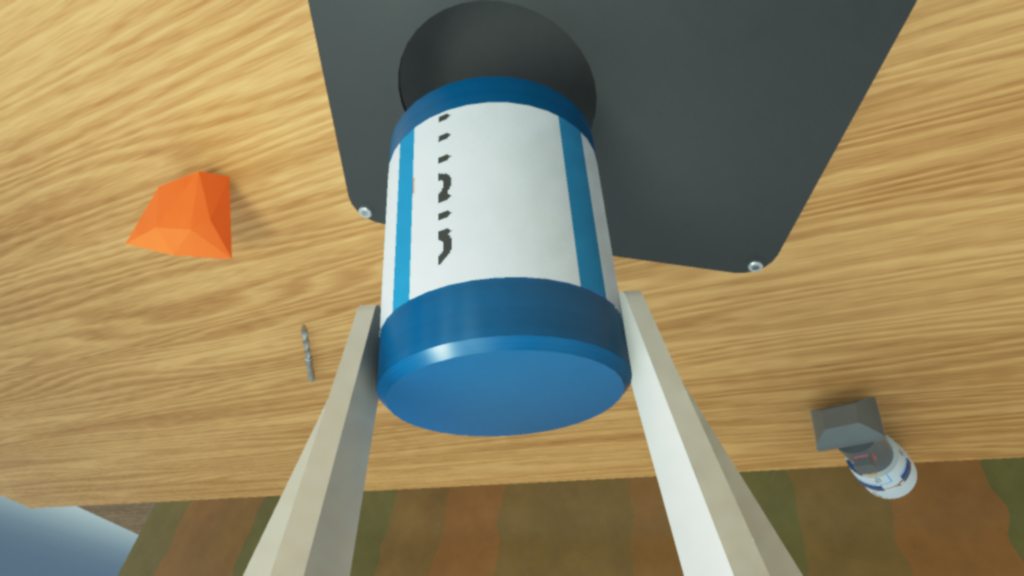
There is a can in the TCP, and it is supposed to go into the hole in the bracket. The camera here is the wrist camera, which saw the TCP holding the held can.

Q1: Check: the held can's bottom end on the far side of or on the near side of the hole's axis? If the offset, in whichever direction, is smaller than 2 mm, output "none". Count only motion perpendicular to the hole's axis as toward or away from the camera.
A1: Far side
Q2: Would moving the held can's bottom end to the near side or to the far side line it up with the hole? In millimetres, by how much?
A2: Near side, 4.0 mm
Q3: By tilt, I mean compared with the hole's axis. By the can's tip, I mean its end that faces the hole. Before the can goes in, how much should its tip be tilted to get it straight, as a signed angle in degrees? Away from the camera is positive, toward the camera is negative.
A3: +7°
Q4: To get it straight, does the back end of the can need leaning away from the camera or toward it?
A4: Toward the camera
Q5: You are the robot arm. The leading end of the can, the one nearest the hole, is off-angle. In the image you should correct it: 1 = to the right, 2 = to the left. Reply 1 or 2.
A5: 1
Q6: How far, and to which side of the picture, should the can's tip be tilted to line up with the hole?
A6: 14° to the right
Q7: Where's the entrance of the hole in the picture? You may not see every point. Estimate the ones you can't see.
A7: x=496, y=100
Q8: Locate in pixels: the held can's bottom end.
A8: x=492, y=151
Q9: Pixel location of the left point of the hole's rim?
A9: x=398, y=70
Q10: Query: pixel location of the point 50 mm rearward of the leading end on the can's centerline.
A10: x=500, y=311
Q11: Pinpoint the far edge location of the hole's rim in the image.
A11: x=476, y=173
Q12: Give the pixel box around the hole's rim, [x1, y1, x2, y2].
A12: [398, 0, 596, 178]
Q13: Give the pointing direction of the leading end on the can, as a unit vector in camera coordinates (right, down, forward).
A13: [-0.06, -0.86, 0.51]
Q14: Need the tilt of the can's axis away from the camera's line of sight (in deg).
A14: 47 degrees
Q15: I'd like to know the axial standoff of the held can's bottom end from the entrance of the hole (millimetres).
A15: 17.4 mm
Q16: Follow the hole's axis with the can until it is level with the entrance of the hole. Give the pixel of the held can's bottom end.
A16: x=502, y=114
